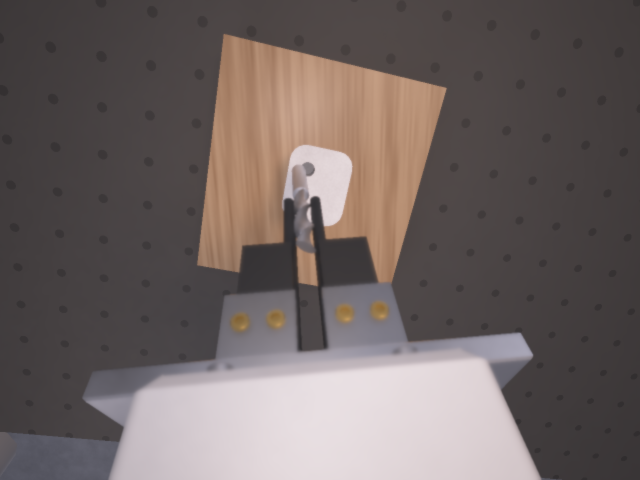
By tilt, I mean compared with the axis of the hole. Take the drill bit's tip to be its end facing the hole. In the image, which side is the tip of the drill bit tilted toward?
Left
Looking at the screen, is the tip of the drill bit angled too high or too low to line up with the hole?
Too high
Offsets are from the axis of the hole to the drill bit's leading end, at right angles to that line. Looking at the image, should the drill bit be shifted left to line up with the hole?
No
